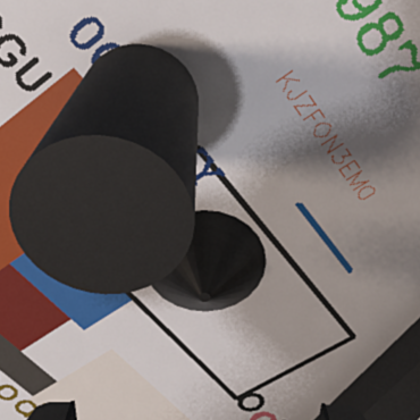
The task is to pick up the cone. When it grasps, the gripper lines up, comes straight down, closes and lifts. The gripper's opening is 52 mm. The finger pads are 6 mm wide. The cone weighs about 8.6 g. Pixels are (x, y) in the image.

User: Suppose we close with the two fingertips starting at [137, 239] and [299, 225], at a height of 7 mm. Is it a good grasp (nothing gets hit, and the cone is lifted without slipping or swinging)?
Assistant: No
